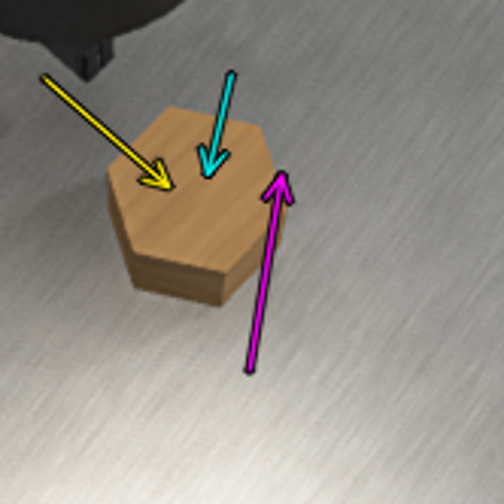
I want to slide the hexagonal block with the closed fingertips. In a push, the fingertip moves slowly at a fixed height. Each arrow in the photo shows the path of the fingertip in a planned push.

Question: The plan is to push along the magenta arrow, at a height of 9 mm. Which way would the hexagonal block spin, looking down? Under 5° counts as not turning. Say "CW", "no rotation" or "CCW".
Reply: CCW
